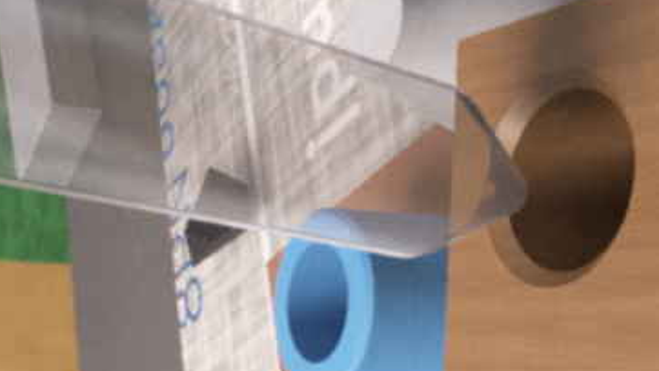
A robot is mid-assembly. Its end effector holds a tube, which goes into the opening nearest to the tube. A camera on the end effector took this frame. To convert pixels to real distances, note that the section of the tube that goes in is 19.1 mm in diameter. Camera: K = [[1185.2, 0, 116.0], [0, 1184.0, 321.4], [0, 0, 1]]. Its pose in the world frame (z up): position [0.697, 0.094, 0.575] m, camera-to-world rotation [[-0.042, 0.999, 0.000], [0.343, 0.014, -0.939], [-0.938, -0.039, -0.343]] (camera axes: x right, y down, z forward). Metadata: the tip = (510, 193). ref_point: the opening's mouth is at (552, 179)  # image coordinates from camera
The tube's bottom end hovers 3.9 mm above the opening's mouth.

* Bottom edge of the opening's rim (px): (539, 270)
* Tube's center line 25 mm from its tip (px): (365, 156)
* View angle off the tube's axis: 36 degrees
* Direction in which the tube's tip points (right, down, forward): [0.80, 0.09, 0.60]
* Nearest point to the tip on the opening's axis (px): (524, 176)
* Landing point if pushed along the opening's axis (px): (537, 196)
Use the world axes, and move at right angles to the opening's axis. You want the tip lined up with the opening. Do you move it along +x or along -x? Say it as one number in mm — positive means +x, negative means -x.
-2
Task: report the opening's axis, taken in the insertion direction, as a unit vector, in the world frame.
[0.00, 0.00, -1.00]
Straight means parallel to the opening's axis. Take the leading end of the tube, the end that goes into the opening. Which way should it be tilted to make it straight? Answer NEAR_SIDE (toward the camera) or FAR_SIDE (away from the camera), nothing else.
NEAR_SIDE
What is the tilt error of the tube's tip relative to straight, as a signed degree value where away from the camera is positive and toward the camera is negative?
+16°
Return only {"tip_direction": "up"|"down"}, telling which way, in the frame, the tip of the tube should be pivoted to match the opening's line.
{"tip_direction": "up"}
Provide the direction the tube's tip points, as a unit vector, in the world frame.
[0.06, -0.29, -0.96]
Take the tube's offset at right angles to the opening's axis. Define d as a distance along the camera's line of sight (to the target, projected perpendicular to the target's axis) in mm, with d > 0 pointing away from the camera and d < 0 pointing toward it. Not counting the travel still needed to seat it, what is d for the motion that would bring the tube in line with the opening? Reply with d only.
-2
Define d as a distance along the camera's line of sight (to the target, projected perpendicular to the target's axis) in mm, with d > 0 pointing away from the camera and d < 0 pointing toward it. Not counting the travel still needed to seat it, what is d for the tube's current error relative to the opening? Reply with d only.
2
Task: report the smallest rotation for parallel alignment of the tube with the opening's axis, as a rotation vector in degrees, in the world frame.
[17, 3, 0]
